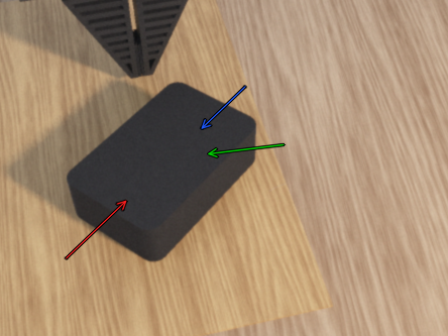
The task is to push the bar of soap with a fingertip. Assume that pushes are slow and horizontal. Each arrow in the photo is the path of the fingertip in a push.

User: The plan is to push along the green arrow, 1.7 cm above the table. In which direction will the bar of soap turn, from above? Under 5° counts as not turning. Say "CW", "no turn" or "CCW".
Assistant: CCW
